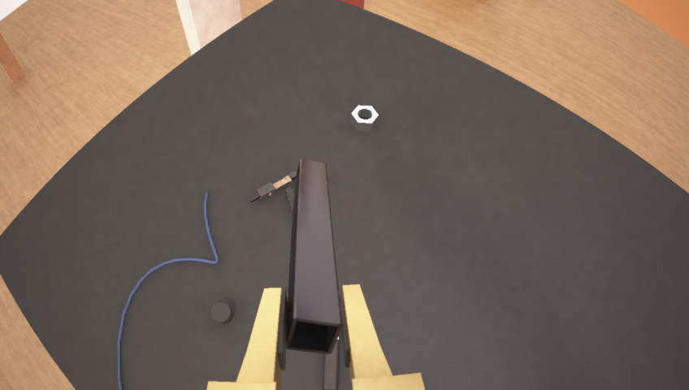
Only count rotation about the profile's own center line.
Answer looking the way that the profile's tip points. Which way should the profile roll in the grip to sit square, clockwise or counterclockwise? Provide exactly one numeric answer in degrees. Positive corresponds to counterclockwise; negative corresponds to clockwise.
+15
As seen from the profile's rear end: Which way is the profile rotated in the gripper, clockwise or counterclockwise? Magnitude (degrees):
15° clockwise
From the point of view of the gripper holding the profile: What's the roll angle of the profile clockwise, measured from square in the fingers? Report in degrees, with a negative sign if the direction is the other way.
+15
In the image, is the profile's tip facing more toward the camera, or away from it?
Away
